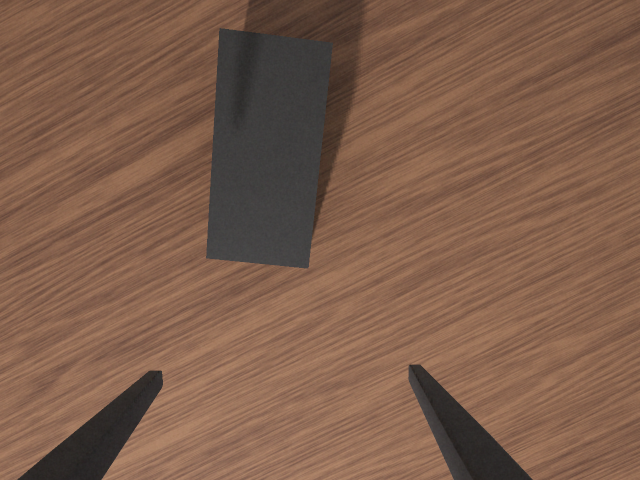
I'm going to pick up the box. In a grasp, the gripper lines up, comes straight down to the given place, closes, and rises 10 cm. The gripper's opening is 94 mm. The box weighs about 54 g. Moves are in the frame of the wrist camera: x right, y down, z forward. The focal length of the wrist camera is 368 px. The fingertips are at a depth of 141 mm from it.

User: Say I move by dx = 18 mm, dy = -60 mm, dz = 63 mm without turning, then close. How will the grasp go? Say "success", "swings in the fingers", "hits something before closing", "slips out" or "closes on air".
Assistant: hits something before closing
